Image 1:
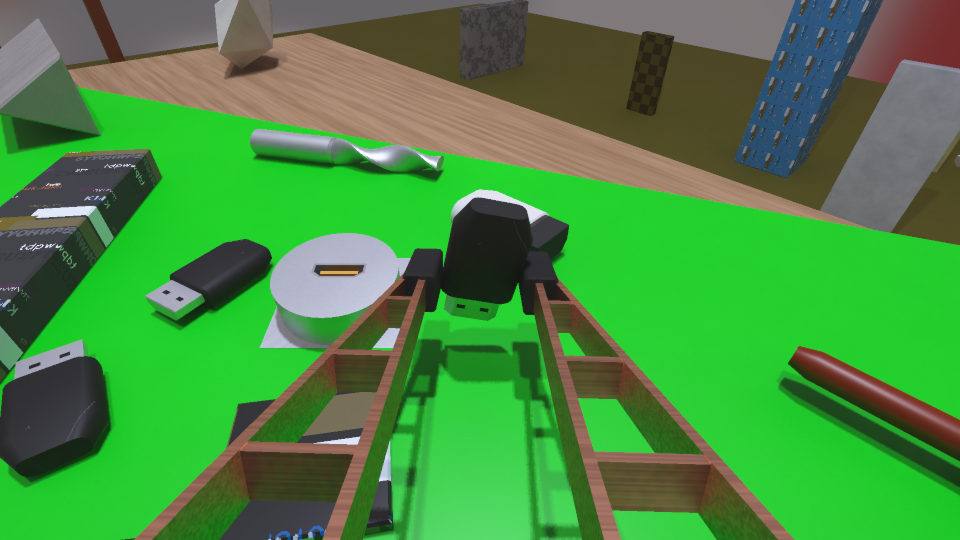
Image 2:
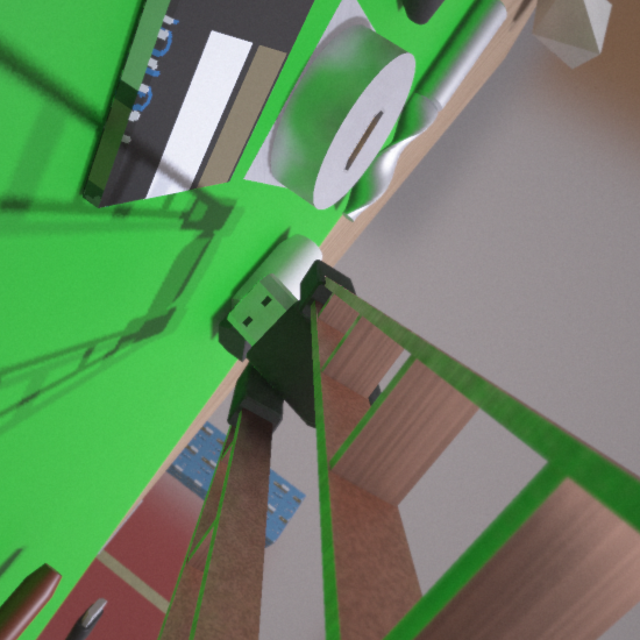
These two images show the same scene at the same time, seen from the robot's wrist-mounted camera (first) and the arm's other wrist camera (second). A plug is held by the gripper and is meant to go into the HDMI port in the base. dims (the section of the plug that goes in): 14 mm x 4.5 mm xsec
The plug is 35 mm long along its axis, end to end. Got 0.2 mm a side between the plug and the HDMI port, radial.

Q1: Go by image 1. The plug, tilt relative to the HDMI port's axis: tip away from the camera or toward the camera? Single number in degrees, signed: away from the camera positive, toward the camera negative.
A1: 3

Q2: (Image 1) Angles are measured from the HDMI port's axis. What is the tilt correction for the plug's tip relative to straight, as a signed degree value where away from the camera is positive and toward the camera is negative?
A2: -3°

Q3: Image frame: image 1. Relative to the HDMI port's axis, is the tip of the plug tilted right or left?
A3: left

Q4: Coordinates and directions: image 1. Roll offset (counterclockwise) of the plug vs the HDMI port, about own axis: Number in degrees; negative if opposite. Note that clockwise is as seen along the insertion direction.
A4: -2

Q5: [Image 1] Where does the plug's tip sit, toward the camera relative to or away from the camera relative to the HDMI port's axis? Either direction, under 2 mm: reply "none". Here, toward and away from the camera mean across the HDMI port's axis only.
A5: toward

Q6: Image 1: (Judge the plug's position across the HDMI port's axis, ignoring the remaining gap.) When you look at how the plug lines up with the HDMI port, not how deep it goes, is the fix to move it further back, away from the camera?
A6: Yes

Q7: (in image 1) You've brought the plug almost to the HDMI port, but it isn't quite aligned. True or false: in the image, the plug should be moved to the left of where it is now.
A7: True
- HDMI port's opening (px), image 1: [338, 270]
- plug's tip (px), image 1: [469, 312]
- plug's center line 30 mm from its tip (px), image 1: [494, 225]
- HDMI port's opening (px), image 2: [362, 140]
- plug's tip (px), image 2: [247, 296]
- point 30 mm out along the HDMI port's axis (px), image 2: [477, 215]
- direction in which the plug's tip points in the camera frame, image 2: [-0.67, -0.73, 0.12]
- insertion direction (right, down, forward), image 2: [-0.79, -0.59, 0.18]
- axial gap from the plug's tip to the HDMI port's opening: 0.001 m
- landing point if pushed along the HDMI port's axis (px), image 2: [242, 292]
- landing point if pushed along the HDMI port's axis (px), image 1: [469, 315]
